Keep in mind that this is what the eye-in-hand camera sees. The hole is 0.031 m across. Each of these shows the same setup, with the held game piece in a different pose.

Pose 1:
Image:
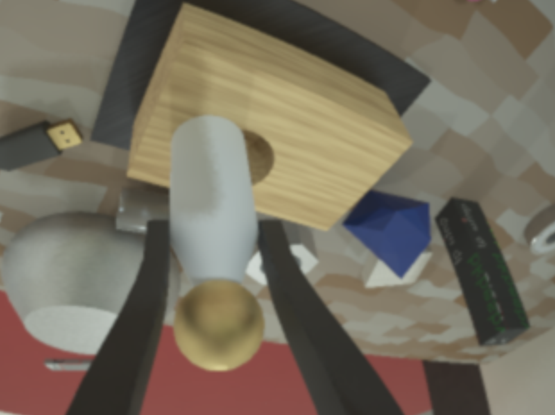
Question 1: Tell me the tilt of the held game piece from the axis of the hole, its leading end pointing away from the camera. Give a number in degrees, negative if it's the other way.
0
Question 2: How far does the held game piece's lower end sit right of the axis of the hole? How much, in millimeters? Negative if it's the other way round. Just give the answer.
-8.2
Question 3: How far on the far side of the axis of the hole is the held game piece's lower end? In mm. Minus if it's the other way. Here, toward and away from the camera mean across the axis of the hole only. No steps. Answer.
-10.7

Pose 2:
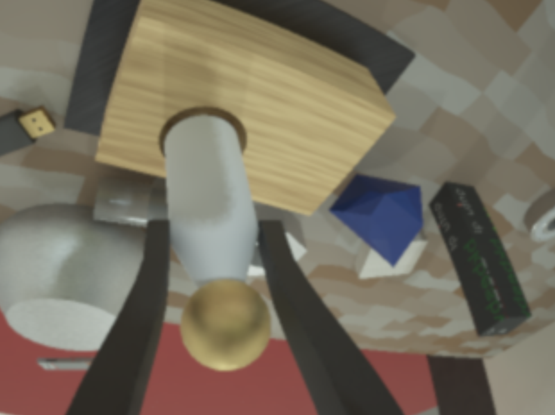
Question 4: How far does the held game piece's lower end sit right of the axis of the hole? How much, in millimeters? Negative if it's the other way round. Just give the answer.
-0.7
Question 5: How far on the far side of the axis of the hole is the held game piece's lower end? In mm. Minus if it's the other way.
-0.3

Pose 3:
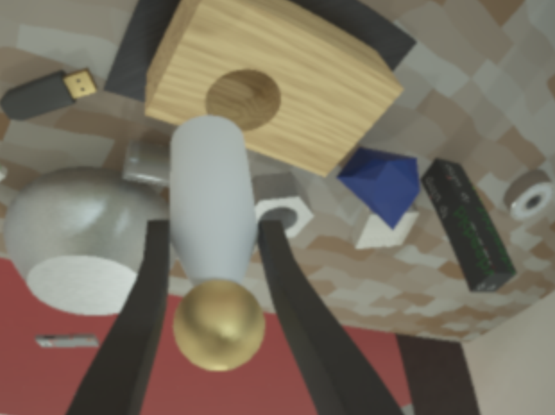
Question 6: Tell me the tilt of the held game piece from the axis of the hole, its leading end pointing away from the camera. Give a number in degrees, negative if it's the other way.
+1
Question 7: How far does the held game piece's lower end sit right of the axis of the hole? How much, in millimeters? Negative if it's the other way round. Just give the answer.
-15.8
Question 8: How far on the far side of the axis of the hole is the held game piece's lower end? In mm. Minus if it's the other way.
-5.0

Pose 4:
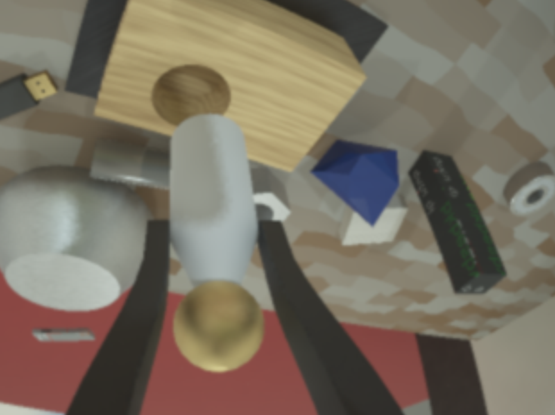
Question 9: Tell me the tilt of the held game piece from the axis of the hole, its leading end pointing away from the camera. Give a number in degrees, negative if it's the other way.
0
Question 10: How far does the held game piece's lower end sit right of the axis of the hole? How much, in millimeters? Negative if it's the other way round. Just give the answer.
+5.1
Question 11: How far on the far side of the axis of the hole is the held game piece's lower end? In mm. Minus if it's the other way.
+0.5

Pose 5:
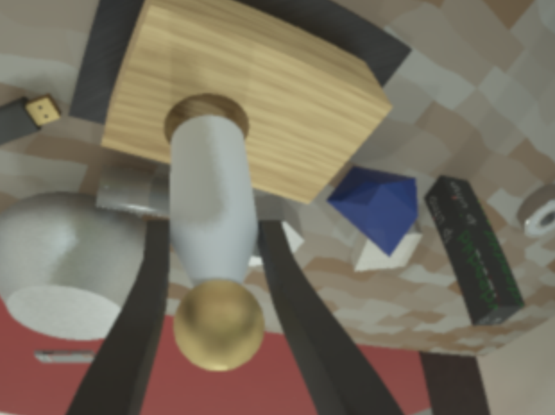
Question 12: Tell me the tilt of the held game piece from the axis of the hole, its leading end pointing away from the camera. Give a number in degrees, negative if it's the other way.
0
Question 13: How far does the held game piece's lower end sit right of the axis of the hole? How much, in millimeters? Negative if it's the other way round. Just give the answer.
0.0
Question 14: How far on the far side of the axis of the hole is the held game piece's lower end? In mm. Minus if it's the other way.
0.0
